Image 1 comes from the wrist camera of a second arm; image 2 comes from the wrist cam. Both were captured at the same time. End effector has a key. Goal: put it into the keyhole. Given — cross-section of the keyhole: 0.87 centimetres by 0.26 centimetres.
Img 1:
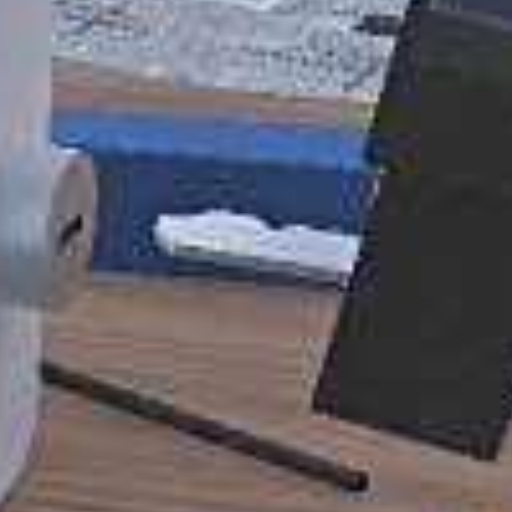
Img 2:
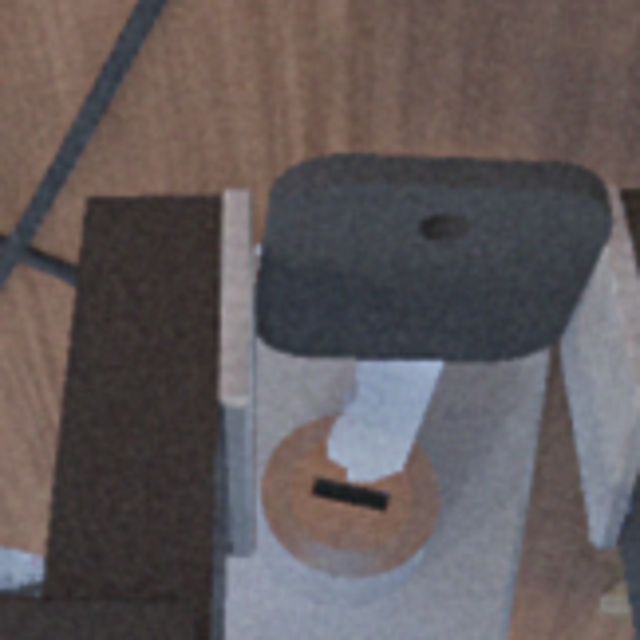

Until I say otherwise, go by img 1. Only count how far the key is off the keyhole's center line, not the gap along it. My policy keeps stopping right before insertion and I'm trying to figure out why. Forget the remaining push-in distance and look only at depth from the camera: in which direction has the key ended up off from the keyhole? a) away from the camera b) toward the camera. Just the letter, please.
b
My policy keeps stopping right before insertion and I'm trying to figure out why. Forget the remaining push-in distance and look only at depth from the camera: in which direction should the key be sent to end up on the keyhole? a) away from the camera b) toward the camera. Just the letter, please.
a
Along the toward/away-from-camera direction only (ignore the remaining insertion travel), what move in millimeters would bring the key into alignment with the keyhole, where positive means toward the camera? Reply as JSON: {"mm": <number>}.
{"mm": -1}
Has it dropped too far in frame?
No
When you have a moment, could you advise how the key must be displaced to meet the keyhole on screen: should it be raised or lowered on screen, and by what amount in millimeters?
Lowered, 2 mm
